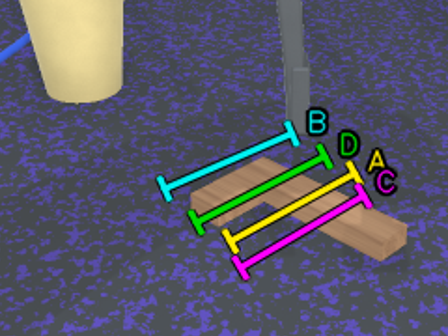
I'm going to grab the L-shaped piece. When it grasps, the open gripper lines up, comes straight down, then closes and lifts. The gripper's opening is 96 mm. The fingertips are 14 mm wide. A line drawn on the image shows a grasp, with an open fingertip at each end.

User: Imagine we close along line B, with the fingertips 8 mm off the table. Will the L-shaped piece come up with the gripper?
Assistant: No.
